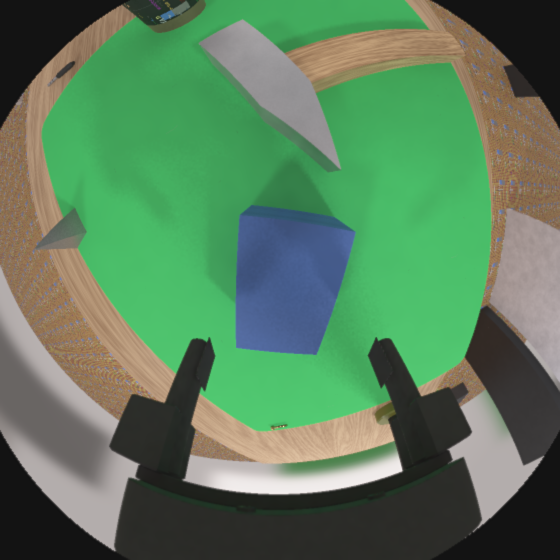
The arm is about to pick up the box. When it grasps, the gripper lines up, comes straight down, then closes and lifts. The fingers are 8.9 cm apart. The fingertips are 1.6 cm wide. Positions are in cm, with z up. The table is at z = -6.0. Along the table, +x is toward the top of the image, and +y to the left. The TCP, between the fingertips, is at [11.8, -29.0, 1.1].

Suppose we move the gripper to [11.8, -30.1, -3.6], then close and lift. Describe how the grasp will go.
A finger hits the box on the way in.

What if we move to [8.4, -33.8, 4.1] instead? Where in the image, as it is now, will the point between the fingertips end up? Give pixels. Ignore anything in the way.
[372, 416]

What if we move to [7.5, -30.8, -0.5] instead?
[314, 371]
